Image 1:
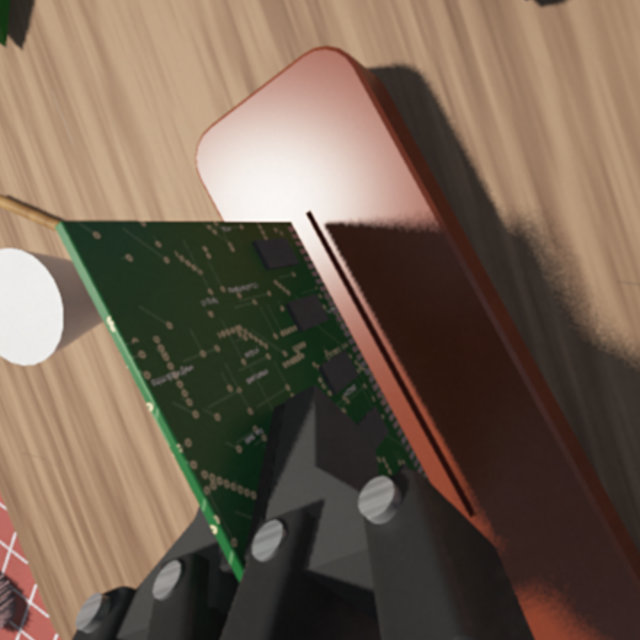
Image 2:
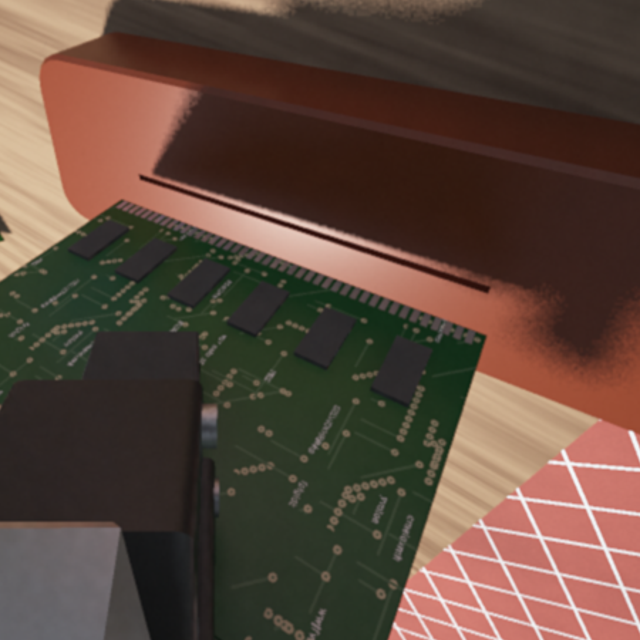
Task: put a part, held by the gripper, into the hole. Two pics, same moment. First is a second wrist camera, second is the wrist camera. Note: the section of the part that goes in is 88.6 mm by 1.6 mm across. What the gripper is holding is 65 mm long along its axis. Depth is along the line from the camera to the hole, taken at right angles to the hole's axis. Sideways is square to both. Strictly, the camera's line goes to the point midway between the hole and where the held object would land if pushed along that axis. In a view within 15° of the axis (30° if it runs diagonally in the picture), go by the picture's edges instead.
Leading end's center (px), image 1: [376, 386]
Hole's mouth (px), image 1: [390, 363]
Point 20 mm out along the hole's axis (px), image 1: [366, 388]
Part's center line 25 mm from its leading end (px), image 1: [338, 423]
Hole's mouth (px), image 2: [287, 224]
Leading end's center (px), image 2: [273, 257]
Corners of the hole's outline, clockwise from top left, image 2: [144, 175], [481, 283], [478, 290], [144, 181]
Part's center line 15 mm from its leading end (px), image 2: [238, 296]
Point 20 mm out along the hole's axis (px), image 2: [245, 272]
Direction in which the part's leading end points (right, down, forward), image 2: [0.54, -0.50, 0.67]
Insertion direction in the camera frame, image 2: [0.53, -0.51, 0.68]
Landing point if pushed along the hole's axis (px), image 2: [294, 233]
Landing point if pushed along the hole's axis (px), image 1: [388, 373]
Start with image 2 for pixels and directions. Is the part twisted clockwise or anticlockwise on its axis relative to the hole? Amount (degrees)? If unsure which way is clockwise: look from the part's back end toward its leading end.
0°
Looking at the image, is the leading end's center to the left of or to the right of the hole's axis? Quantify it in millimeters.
Right, 3 mm
